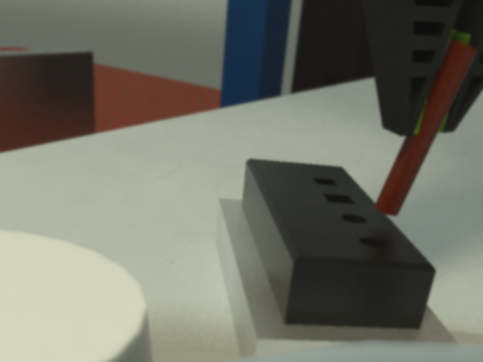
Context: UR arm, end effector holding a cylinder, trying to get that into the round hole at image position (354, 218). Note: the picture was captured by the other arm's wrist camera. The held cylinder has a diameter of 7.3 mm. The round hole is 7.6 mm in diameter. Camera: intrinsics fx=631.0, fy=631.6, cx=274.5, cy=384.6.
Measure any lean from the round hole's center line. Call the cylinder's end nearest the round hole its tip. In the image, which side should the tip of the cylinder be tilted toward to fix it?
Right

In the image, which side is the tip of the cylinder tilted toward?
Left

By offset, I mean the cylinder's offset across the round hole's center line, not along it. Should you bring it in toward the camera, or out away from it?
In toward the camera

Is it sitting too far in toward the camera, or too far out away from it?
Too far out away from it

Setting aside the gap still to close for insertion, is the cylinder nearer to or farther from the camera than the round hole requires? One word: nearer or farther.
farther

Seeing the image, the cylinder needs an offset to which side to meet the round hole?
The left

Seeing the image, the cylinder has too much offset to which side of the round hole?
The right

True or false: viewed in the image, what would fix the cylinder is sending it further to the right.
False

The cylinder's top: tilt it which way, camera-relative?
Away from the camera.

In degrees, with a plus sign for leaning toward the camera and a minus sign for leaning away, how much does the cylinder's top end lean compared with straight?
+6°

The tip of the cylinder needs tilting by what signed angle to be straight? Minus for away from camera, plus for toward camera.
+6°
